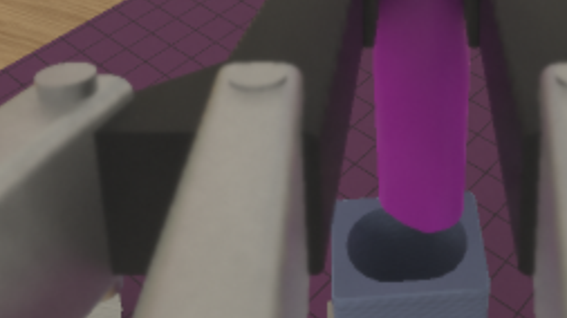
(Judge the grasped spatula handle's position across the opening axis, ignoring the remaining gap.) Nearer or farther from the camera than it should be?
farther

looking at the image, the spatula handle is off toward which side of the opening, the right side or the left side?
the right side

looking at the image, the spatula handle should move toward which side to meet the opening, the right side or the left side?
the left side

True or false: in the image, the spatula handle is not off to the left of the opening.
True

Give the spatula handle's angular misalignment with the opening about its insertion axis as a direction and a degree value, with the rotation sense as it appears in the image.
clockwise 31.5 deg

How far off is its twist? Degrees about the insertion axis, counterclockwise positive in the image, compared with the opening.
-31.5

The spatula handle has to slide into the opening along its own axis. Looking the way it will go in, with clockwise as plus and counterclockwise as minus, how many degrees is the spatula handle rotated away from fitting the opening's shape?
+31.5°
